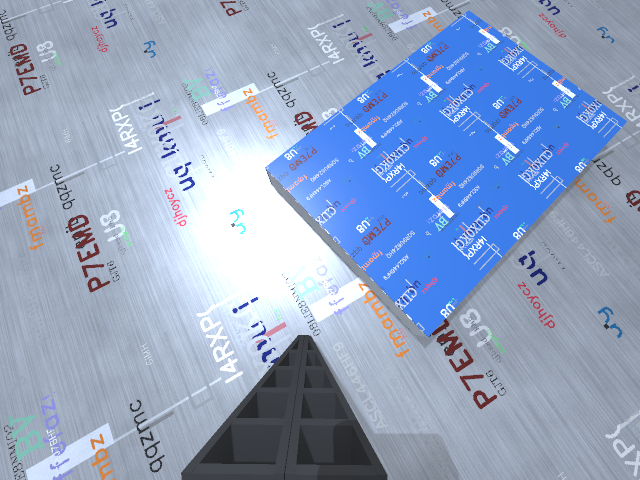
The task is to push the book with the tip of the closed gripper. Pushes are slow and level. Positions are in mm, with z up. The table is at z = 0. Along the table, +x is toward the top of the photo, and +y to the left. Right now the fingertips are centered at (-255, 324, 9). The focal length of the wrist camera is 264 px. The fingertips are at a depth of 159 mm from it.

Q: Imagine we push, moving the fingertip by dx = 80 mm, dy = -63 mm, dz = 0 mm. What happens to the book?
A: It slides along with almost no turn.

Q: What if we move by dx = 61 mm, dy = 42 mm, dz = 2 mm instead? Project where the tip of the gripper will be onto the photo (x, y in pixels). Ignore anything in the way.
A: (241, 249)
